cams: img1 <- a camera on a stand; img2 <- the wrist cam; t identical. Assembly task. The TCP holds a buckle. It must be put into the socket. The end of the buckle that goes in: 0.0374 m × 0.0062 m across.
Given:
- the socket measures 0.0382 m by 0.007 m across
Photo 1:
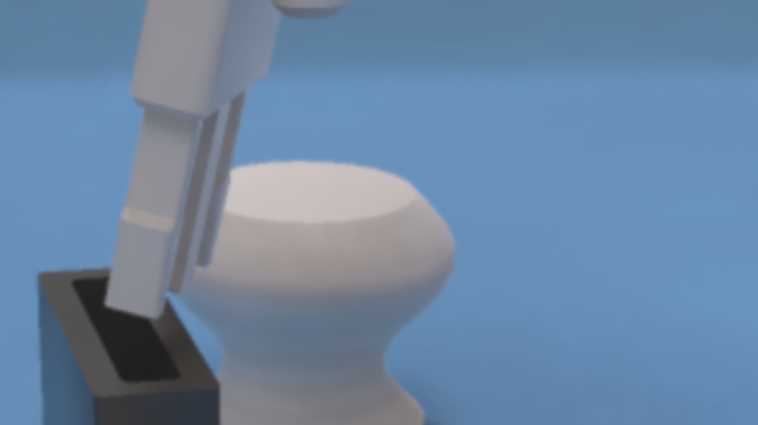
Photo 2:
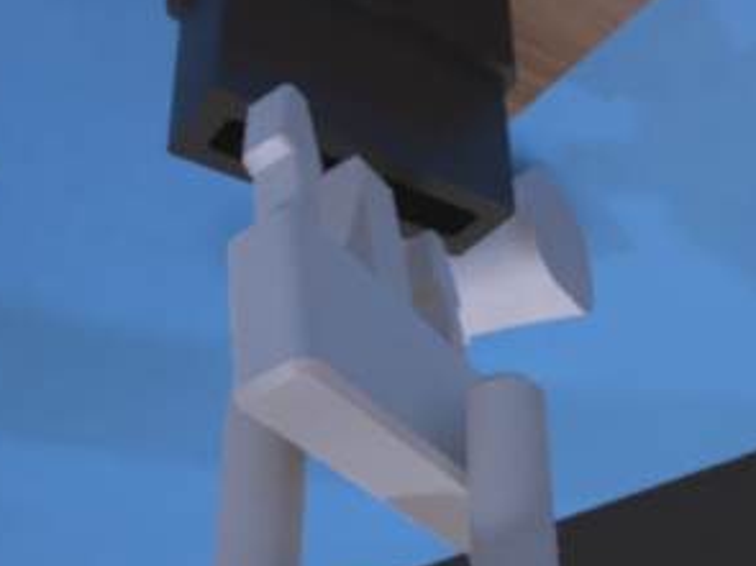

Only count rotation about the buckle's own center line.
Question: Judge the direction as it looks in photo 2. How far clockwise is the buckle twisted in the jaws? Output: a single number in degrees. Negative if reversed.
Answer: -32
